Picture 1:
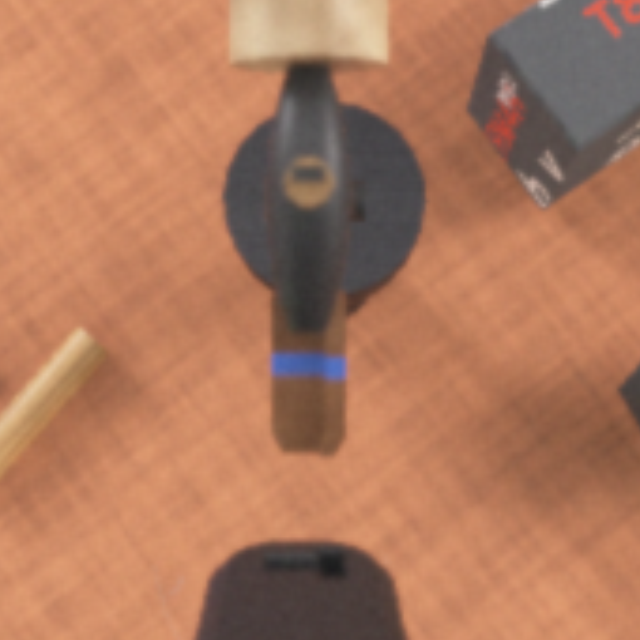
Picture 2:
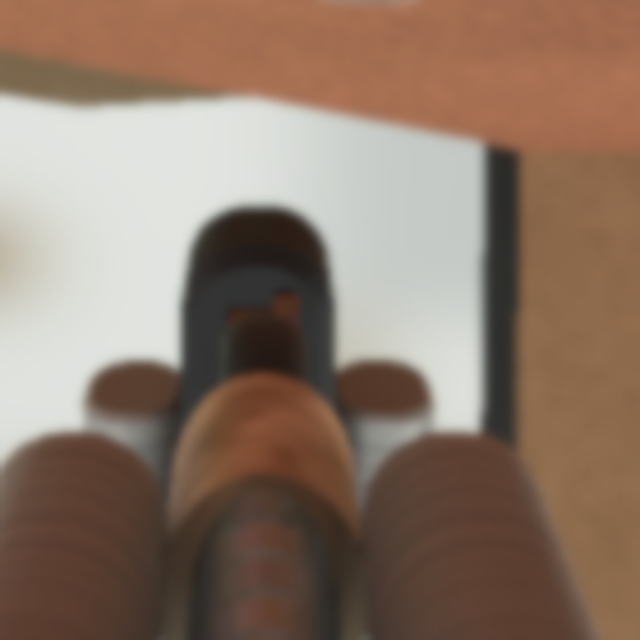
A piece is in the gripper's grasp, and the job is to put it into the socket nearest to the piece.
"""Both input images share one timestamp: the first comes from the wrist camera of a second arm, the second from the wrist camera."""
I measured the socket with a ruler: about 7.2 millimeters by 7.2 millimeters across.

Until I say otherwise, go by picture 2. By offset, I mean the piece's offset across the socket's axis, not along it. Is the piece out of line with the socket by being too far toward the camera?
Yes
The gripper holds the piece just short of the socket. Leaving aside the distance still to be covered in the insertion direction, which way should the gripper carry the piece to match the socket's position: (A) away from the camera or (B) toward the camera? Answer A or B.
A
